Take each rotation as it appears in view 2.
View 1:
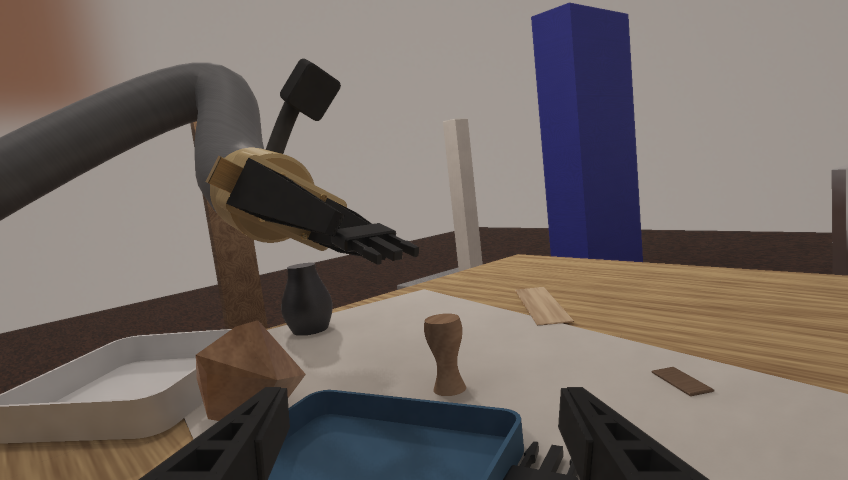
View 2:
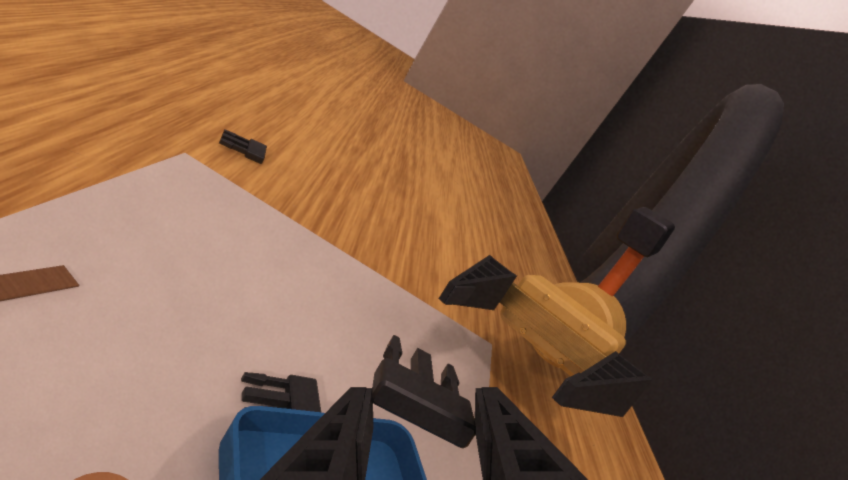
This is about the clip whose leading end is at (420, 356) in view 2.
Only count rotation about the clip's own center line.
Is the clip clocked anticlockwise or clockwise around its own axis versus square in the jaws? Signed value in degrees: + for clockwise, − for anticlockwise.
30
